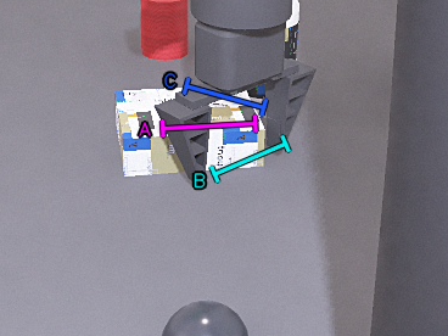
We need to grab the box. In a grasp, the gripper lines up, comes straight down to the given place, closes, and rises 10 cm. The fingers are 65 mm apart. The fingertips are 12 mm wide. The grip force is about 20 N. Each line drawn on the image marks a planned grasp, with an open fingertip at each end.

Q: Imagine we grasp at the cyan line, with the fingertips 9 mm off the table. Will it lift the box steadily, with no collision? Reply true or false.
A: false
